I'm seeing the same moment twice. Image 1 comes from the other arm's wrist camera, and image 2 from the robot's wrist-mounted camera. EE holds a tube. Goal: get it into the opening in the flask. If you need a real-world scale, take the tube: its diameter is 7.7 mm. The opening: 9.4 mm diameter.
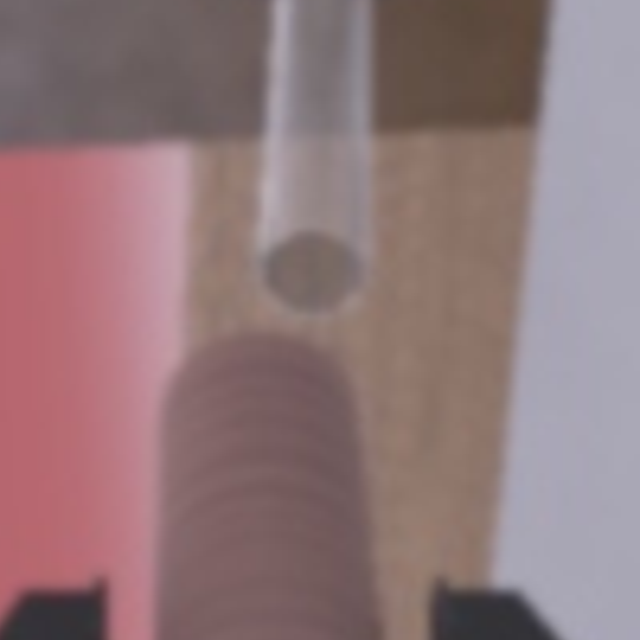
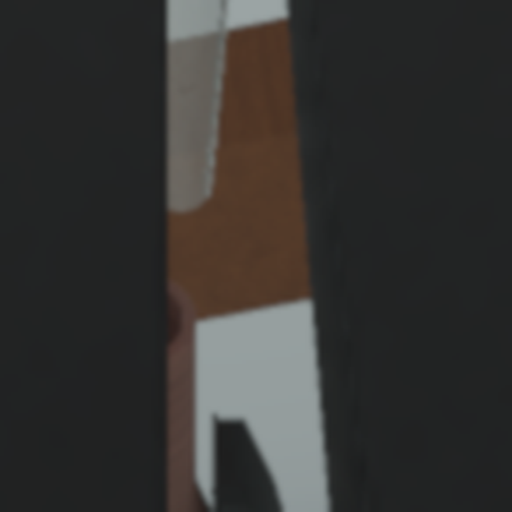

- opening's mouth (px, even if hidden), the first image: [258, 417]
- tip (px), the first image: [312, 273]
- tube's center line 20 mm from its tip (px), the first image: [316, 146]
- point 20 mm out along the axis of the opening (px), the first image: [252, 279]
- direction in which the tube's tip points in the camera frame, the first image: [-0.05, 0.55, -0.83]
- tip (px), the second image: [179, 182]
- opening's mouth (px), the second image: [146, 318]
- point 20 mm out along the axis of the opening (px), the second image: [143, 207]
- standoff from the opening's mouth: 23.0 mm
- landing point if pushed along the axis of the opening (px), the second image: [179, 311]
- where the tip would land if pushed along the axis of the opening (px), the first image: [325, 431]
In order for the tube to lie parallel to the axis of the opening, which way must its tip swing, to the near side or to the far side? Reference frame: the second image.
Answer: near side
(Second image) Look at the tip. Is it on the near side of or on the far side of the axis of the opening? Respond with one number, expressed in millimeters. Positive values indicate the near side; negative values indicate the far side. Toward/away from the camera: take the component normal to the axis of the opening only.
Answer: -0.9
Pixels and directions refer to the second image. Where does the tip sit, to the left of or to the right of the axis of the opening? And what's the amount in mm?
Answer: right, 4.2 mm
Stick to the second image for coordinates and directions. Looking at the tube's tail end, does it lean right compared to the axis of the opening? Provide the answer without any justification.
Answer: yes
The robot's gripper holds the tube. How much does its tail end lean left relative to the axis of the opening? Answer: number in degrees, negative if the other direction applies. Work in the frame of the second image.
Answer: -3
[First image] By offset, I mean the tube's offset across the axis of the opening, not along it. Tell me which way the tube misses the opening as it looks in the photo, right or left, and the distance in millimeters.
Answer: Right, 4.1 millimeters
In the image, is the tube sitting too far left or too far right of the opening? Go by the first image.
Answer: Right
